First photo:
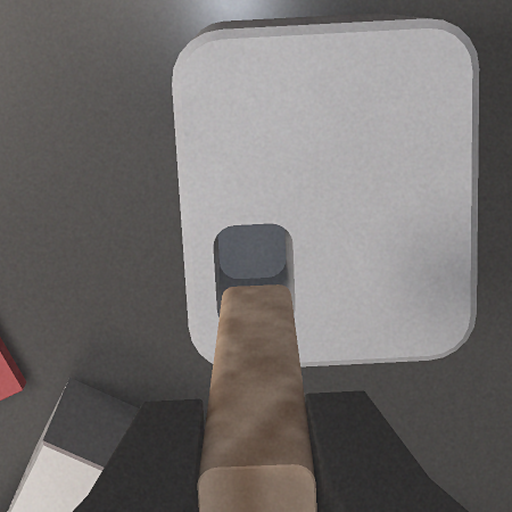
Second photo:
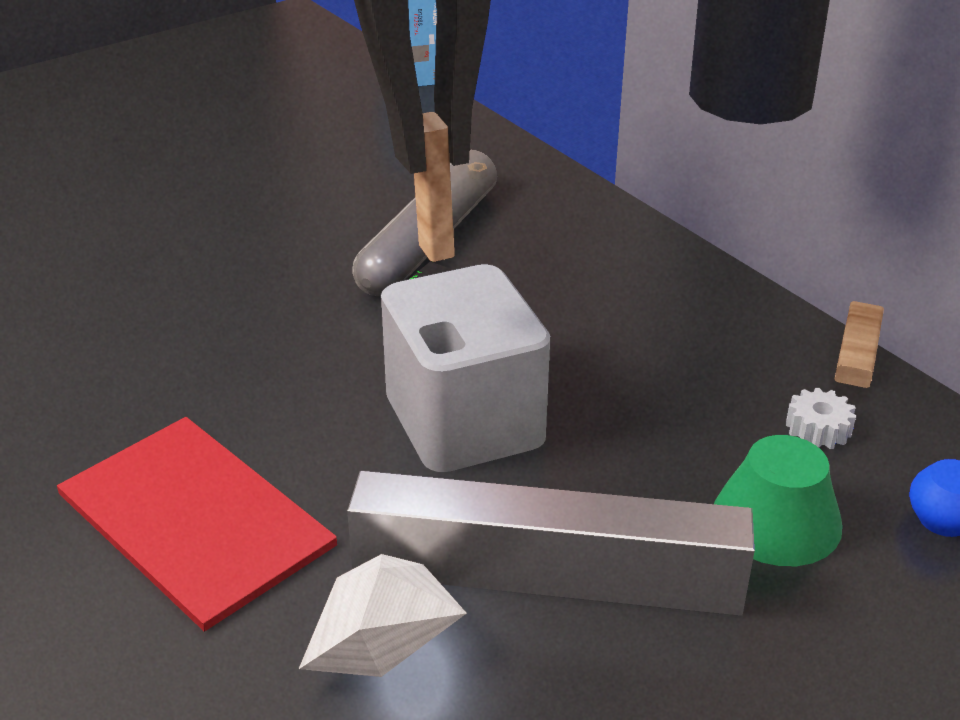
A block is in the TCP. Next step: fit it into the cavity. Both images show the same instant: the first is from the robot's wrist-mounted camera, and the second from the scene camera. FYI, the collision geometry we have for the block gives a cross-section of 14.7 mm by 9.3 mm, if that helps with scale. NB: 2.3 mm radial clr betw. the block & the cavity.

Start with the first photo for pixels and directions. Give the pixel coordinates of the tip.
x=258, y=337
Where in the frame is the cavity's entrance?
x=254, y=277
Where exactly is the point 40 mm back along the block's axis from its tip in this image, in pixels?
x=259, y=488
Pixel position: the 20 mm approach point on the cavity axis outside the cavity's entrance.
x=257, y=317
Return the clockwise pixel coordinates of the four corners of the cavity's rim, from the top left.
x=211, y=226, x=292, y=222, x=296, y=327, x=218, y=331
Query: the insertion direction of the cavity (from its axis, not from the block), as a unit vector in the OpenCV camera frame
[-0.01, -0.23, 0.97]
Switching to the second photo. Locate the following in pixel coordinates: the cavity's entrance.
x=441, y=337
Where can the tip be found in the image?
x=436, y=250
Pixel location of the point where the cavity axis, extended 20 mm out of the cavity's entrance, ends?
x=441, y=293
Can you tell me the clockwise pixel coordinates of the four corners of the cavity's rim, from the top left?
x=415, y=327, x=450, y=319, x=468, y=347, x=433, y=356
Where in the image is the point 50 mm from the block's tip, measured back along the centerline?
x=428, y=122
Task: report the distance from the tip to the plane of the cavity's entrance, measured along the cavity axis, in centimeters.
3.67 cm
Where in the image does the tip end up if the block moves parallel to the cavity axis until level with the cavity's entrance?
x=438, y=332
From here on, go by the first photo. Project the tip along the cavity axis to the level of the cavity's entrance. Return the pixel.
x=252, y=259
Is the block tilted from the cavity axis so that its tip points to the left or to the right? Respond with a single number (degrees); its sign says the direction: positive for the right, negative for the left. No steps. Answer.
1
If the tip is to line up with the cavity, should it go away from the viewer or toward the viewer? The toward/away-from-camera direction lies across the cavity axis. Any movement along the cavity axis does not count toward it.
Away
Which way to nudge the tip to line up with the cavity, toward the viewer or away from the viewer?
Away
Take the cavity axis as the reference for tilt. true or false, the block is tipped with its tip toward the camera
false
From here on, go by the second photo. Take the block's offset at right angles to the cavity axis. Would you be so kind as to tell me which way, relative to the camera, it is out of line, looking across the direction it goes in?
Away from the camera
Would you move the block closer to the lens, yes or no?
Yes
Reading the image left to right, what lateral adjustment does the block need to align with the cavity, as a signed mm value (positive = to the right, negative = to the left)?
+1.3 mm
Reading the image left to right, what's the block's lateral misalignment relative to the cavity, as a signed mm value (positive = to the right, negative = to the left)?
-1.3 mm
